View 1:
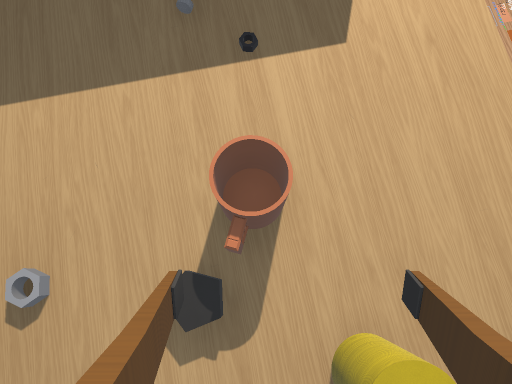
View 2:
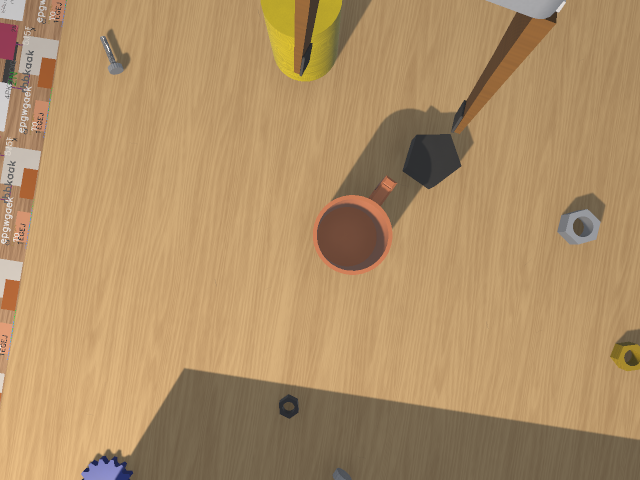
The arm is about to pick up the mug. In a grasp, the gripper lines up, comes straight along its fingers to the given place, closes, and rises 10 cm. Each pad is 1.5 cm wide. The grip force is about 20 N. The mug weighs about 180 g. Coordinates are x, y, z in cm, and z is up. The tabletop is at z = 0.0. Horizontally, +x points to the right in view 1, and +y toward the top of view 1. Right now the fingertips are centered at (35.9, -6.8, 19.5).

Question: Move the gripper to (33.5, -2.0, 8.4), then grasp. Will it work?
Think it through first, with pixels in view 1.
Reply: Open fingertips: (185, 217) and (308, 217)
Their height above the table: 8.4 cm
Way in: clear.
The fingers overlap it by 0.2 cm from their tips.
They meet a corner or a slope.
That's too steep for friction to hold.
Answer: No.
